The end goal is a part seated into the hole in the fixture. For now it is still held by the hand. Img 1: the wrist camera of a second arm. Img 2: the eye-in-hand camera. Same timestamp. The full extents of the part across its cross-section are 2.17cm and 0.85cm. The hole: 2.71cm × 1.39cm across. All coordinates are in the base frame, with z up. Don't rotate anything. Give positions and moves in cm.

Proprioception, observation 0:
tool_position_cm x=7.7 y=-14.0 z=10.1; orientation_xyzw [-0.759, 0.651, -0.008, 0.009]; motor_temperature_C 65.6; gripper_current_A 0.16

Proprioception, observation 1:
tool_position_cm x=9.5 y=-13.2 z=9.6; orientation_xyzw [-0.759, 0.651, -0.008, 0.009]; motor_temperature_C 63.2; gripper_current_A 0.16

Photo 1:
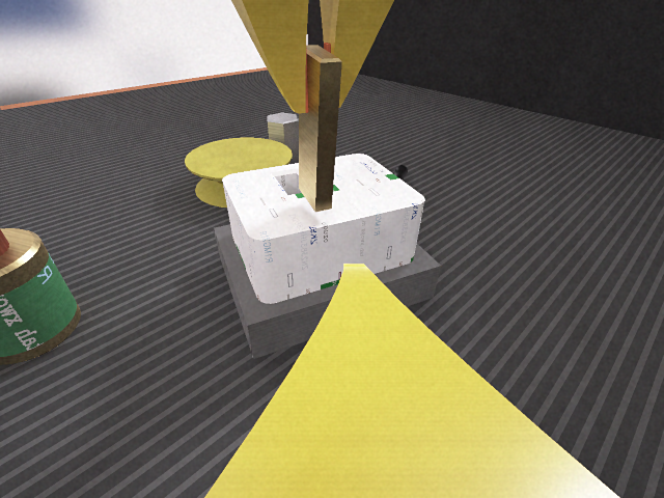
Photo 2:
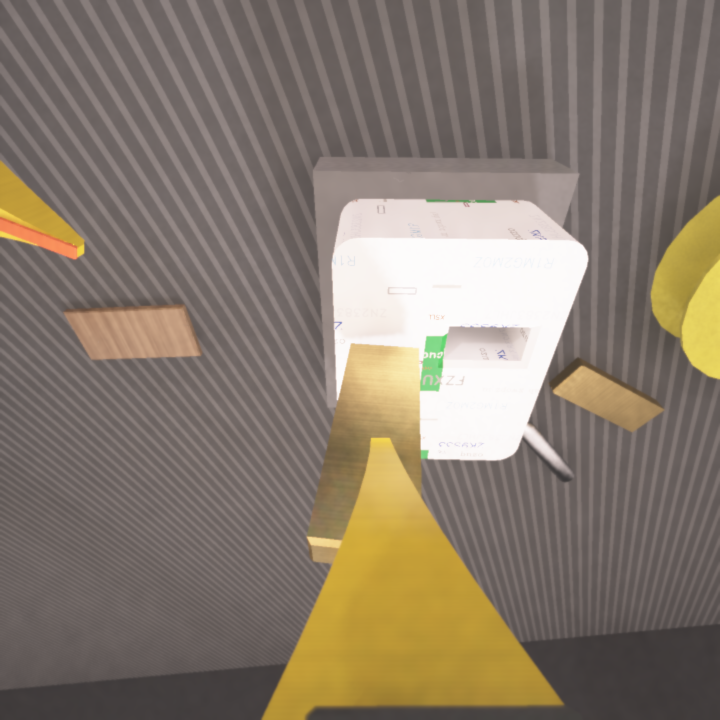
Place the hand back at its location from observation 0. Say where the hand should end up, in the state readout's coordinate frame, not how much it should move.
x=7.7 y=-14.0 z=10.1
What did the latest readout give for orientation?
[-0.759, 0.651, -0.008, 0.009]
